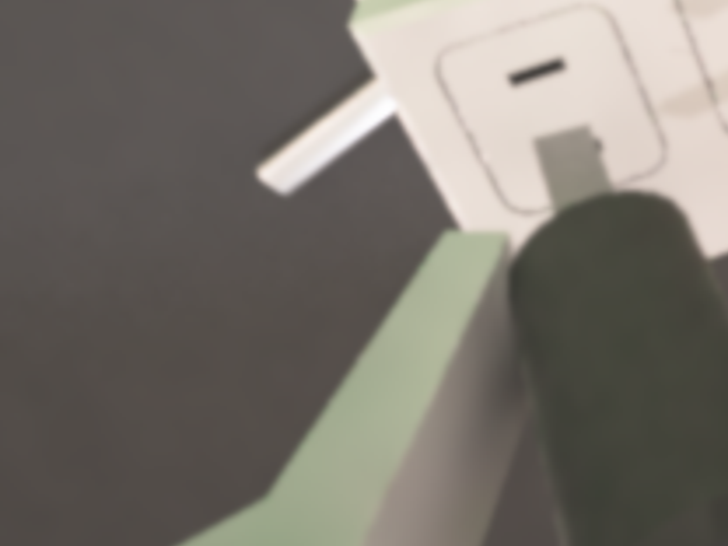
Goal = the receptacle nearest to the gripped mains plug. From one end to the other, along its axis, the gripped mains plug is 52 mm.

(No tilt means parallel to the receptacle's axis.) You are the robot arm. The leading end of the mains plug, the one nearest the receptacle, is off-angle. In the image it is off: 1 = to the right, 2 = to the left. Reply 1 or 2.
2

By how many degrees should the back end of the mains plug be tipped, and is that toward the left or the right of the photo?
14°, toward the left.

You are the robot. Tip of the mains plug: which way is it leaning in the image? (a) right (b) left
b

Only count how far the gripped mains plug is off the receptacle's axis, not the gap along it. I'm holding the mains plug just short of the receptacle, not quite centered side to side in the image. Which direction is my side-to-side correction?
Leftward.

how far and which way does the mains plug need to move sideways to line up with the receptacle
1.4 mm left

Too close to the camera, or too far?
Too far.

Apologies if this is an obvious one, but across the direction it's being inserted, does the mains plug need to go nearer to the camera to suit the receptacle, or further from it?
nearer

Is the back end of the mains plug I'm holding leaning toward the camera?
No.

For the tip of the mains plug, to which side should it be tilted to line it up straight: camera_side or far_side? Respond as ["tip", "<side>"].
["tip", "far_side"]

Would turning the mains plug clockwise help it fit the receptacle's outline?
No.

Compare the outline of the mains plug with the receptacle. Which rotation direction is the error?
Clockwise

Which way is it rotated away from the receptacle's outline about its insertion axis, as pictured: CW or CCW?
CW
